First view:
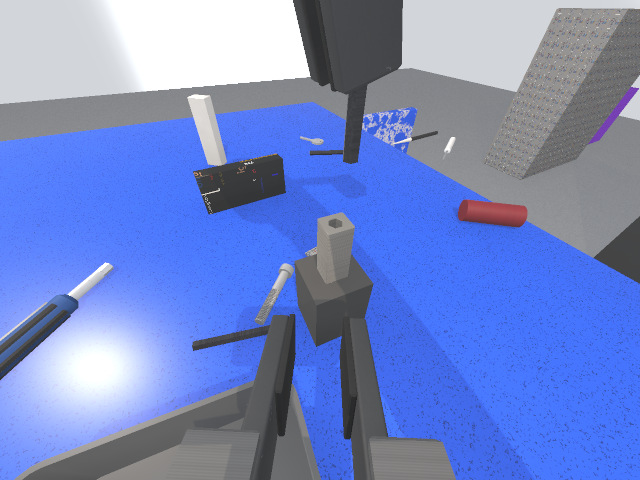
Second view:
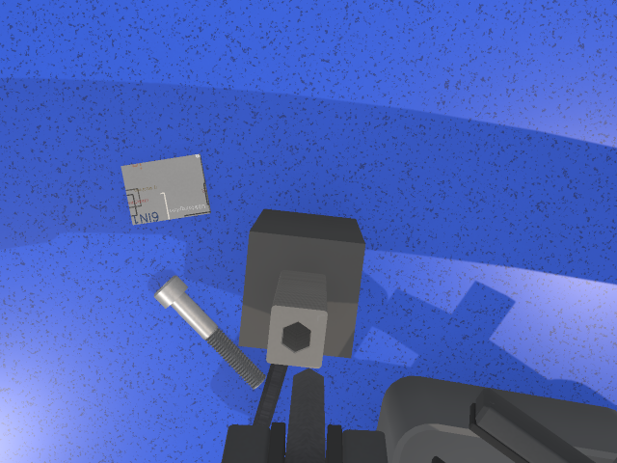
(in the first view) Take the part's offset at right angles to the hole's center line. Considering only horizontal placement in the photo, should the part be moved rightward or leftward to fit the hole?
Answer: It should be moved leftward.

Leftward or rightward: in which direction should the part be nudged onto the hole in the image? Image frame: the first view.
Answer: Leftward

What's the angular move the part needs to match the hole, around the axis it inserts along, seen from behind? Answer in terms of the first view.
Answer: 4 degrees clockwise

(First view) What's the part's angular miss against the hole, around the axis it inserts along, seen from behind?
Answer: 4 degrees counterclockwise

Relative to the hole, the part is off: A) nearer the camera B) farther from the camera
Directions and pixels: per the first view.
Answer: A
